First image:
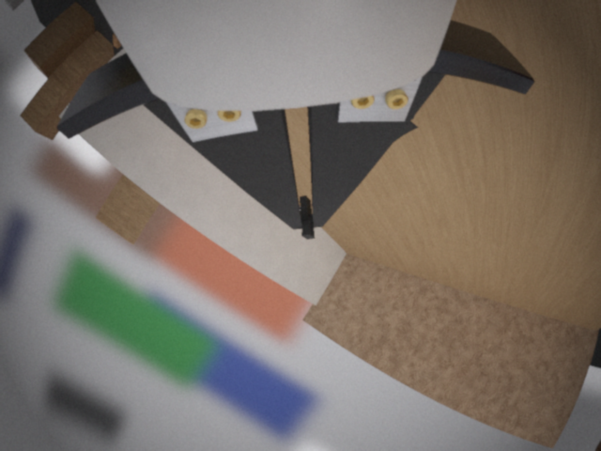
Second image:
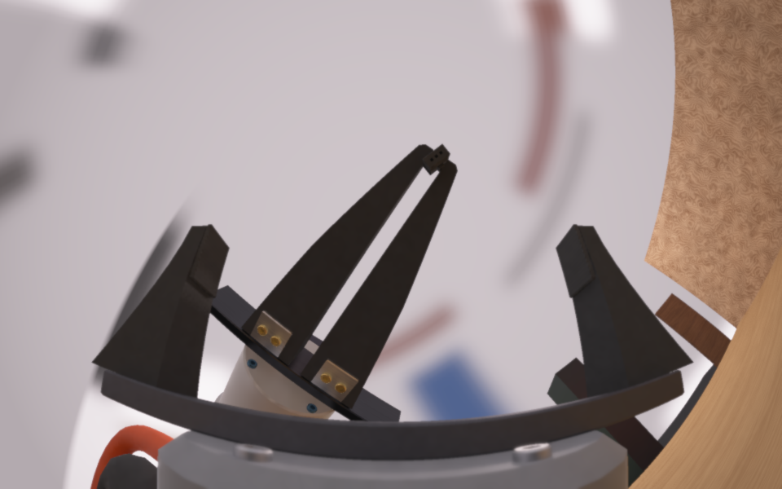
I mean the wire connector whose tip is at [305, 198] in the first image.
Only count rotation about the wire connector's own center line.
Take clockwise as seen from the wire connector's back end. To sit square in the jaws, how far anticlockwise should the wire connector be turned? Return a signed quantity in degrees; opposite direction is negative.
-18
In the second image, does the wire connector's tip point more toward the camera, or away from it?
toward
